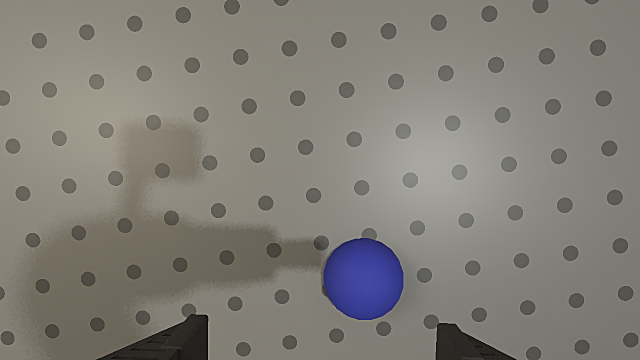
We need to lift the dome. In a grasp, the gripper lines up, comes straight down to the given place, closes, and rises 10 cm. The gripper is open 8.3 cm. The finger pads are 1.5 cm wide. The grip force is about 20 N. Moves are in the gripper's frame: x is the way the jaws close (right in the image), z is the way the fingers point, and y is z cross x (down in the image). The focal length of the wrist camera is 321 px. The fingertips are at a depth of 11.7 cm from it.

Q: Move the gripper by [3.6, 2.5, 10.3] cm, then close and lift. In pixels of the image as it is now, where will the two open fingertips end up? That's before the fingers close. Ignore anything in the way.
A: [314, 293] and [435, 298]

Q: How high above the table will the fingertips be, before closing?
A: 4.1 cm

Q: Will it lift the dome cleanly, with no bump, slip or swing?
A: No.

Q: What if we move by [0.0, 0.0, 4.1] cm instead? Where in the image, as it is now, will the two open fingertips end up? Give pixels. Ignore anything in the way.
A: [239, 292] and [407, 298]

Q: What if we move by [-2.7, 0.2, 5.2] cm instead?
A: [194, 287] and [351, 292]

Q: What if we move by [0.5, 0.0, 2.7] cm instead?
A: [241, 305] and [426, 312]
